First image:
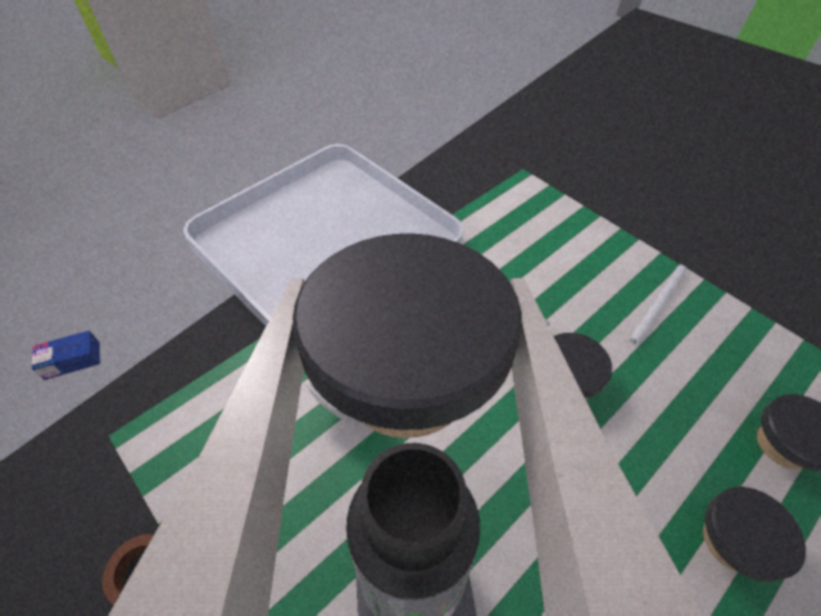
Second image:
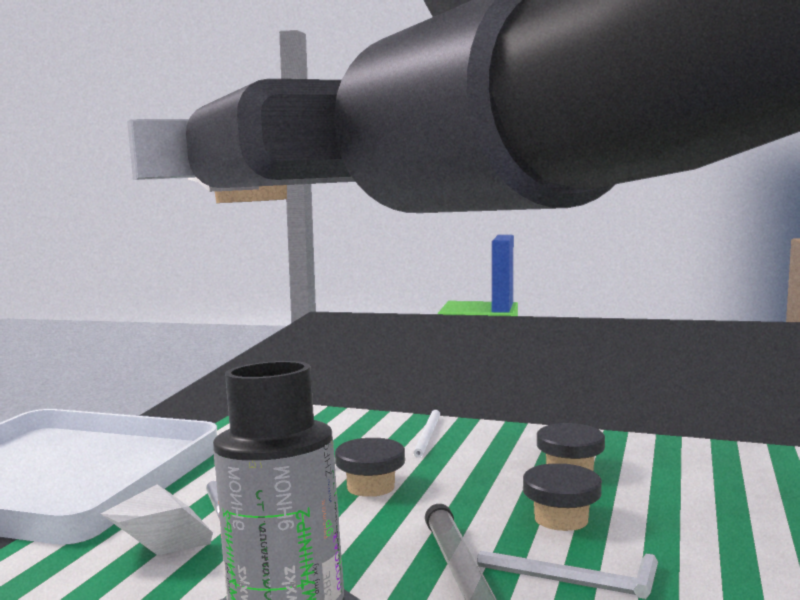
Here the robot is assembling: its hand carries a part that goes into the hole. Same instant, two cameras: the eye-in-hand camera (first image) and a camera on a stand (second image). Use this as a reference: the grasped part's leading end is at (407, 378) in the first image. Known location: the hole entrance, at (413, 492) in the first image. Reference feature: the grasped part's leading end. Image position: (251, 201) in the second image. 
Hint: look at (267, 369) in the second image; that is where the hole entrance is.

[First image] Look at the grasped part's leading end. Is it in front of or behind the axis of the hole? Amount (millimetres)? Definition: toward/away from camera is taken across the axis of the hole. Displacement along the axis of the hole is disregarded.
in front, 2 mm

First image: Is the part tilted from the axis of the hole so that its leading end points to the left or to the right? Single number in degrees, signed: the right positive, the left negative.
0

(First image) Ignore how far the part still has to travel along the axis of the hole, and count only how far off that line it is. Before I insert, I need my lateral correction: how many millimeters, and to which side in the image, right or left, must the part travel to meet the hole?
2 mm, right

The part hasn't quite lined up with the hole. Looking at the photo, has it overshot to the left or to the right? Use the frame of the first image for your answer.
It has overshot to the left.
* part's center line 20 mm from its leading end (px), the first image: (407, 320)
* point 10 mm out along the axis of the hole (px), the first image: (413, 480)
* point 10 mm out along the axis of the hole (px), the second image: (266, 346)
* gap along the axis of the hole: 71 mm
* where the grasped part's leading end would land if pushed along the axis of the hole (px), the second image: (265, 370)
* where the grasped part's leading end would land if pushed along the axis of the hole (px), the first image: (408, 497)

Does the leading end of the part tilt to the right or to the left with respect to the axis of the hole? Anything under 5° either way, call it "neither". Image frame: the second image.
neither
